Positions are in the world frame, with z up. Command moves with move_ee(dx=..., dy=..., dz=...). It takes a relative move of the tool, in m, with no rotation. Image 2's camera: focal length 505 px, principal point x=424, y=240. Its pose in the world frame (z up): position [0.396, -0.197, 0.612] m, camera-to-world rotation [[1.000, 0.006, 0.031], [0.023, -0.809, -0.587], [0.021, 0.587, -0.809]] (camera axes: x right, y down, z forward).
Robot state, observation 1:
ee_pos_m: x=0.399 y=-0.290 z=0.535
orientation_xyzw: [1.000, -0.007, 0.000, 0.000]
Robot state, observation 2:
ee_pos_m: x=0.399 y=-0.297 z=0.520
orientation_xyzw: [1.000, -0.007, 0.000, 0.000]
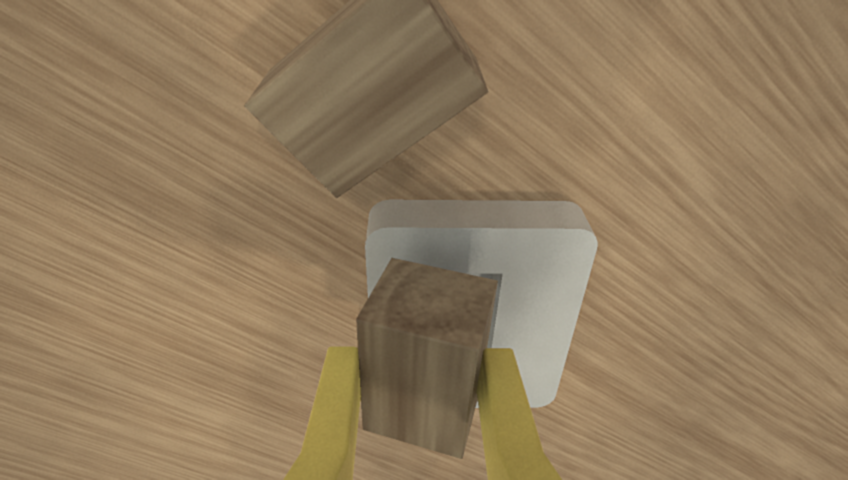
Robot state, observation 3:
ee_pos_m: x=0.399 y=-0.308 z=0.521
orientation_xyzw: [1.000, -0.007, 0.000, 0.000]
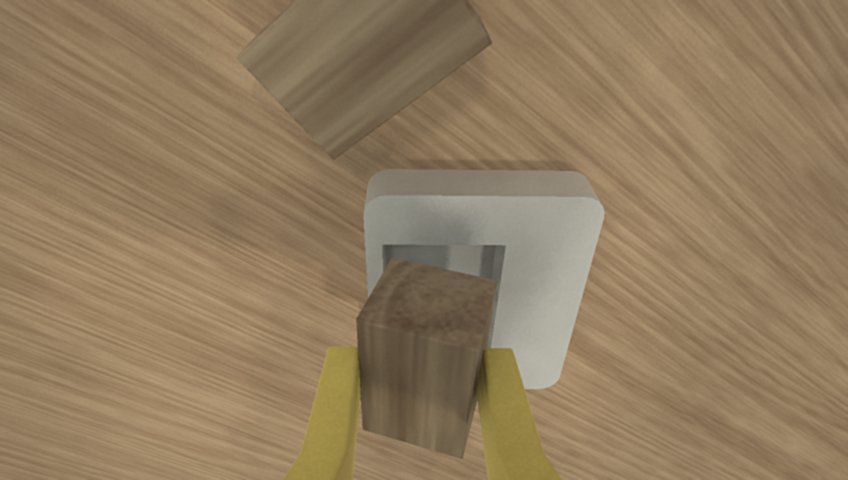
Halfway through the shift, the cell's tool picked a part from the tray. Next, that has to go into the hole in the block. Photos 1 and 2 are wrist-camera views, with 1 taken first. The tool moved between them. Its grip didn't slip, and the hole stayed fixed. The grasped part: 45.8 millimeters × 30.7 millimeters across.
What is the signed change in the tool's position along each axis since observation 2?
x=0.000 y=-0.011 z=0.001
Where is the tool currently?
x=0.399 y=-0.308 z=0.521
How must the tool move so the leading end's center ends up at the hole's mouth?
move_ee(dx=0.001, dy=-0.005, dz=-0.013)
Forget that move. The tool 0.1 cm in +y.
move_ee(dx=0.000, dy=0.001, dz=0.000)
